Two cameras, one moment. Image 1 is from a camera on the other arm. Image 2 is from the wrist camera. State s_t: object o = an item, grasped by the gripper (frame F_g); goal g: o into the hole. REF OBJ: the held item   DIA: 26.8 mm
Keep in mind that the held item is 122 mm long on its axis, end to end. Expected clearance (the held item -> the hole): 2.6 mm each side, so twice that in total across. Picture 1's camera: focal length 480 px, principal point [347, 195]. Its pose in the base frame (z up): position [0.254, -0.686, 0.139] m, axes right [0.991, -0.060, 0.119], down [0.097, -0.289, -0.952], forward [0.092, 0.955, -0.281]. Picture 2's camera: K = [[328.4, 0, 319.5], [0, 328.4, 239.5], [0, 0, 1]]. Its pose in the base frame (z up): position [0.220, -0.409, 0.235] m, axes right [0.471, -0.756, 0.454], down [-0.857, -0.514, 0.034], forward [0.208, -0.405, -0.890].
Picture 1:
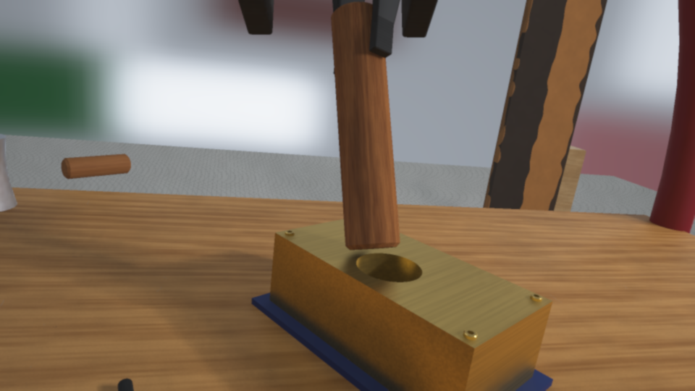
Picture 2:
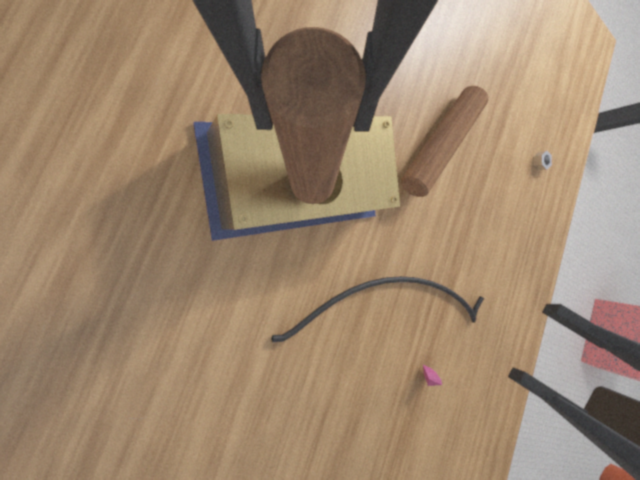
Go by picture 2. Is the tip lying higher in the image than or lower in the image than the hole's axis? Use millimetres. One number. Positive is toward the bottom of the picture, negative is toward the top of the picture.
0.5
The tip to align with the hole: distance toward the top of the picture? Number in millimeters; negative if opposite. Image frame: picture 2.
0.5
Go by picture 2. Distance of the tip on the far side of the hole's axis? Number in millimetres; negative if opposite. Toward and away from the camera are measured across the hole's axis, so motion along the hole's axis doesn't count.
-10.2
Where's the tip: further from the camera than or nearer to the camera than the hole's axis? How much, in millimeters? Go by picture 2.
Nearer, 10.2 mm
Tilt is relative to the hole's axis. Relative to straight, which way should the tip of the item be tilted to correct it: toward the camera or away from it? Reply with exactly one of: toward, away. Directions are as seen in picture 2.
toward
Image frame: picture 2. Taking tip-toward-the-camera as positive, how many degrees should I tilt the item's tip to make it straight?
23 degrees
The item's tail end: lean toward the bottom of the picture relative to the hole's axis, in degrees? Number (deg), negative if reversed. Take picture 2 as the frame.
-13
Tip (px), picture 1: [372, 248]
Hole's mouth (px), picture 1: [389, 266]
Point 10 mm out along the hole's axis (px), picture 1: [392, 247]
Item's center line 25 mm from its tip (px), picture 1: [369, 197]
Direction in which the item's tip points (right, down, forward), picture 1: [0.06, 0.99, -0.13]
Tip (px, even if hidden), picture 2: [312, 183]
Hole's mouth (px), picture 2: [321, 180]
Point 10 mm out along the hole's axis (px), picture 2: [329, 178]
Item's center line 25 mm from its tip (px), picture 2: [312, 173]
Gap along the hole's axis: 6.0 mm
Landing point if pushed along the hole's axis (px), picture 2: [308, 184]
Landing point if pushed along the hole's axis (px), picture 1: [371, 259]
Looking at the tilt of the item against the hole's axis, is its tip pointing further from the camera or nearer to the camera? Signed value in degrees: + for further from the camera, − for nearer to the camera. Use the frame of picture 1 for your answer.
-23
